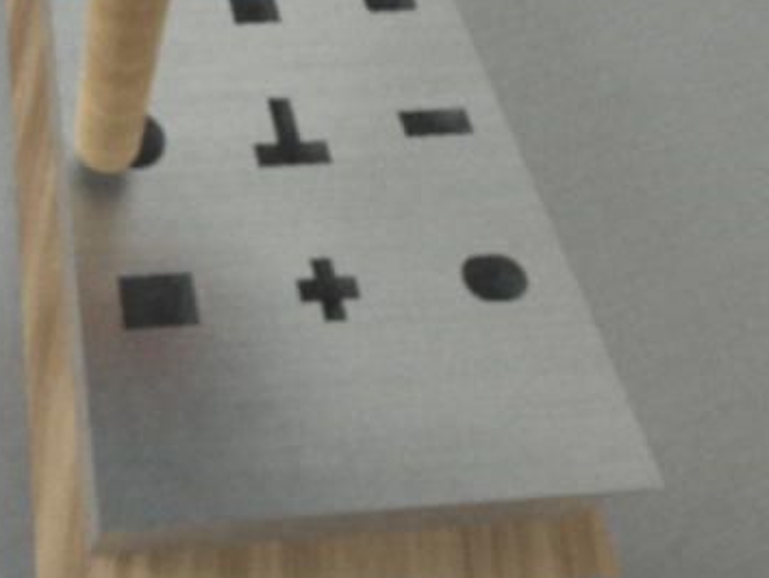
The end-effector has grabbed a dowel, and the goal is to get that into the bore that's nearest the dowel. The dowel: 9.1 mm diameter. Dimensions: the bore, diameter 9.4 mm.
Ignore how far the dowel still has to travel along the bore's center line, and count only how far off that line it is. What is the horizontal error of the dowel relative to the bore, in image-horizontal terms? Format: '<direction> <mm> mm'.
left 3.9 mm
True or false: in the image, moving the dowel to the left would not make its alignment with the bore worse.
False
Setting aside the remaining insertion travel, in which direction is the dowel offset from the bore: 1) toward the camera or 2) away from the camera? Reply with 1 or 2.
1
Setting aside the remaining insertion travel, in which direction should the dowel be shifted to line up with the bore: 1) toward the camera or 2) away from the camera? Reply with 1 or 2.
2
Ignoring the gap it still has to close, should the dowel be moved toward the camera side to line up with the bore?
No
